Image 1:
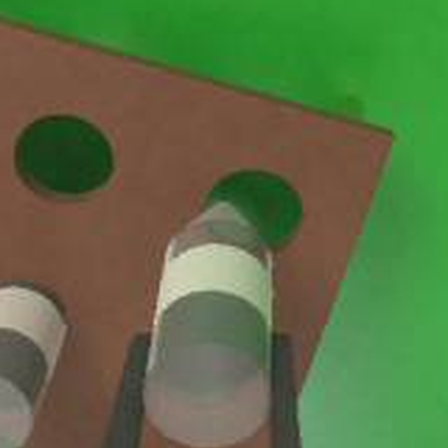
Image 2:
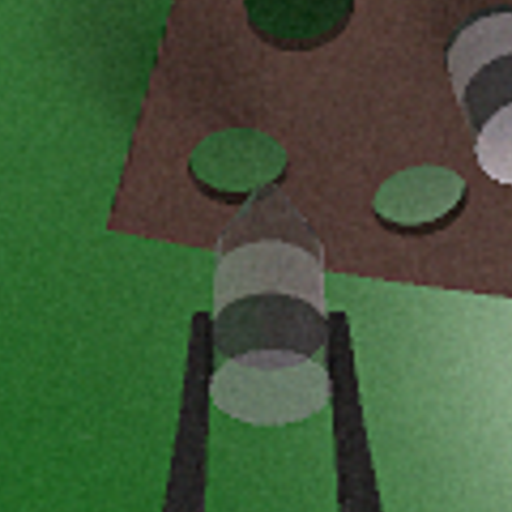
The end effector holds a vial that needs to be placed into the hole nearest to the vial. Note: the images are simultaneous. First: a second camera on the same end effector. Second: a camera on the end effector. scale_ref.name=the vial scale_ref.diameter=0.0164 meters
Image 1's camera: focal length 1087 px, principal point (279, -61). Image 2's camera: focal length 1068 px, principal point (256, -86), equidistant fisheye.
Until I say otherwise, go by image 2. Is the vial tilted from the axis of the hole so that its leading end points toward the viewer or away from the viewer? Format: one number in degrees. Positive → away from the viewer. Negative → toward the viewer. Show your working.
If it were straight, the vial would be seen about 41° from end-on
It's seen about 40° from end-on
Its back end leans 41 - 40 = 1° toward the viewer, so its leading end points away from the viewer
Answer: 1
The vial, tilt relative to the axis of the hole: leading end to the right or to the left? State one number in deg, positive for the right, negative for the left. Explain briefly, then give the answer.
Leading end at (267, 190)
30 mm back along its center line: (269, 321)
If it were straight, that would be at (277, 324)
The difference has a component of 8.1 px to the left
At about 6.92 px/mm, that's 8.1 / 6.92 = 1.2 mm
Its back end leans asin(1.2 / 30) = 2° that way, so its leading end points to the right
Answer: 2
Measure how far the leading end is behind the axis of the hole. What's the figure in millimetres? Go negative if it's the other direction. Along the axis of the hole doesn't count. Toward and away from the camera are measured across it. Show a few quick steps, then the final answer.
Image 2: leading end at (267, 190), hole at (238, 167)
Image 1: leading end at (223, 211), hole at (253, 214)
Let g be the gap along the axis, d the offset away from image 2's camera, and s the offset to the right in image 2
s ≈ 4.6 mm
In image 2 it looks 4.1 mm out along the axis: 0.64 g + 0.77 d - 0.02 s = 4.1
In image 1 it looks 0.2 mm out along the axis: 0.52 g - 0.84 d + 0.13 s = 0.2
Solving: g = 3.4 mm, d = 2.6 mm
Answer: 2.6
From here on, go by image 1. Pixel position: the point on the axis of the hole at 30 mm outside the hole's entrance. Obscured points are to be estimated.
(240, 326)
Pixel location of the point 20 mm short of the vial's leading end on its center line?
(216, 286)
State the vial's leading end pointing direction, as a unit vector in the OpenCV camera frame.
[0.00, -0.31, 0.95]
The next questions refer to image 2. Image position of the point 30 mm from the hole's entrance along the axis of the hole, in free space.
(244, 297)
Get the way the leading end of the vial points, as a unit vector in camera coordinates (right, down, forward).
[0.00, -0.42, 0.91]
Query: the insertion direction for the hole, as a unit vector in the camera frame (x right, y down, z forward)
[-0.04, -0.44, 0.89]
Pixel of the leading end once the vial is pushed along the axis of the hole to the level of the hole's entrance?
(266, 177)
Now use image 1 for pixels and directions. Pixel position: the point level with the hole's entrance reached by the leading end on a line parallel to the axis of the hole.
(225, 201)
